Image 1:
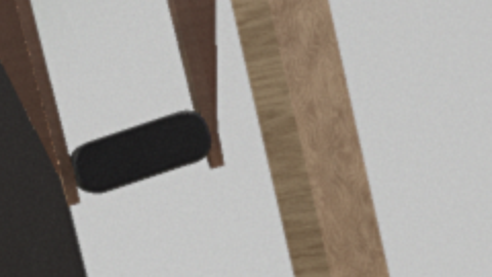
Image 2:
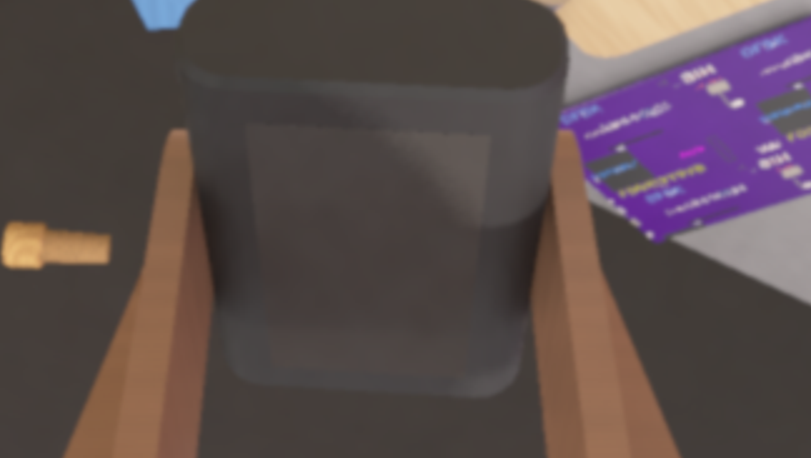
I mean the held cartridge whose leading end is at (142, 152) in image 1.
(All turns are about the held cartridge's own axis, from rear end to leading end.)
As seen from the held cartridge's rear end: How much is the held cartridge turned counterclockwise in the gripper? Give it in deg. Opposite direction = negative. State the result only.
-4
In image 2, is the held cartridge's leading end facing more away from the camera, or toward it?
Away
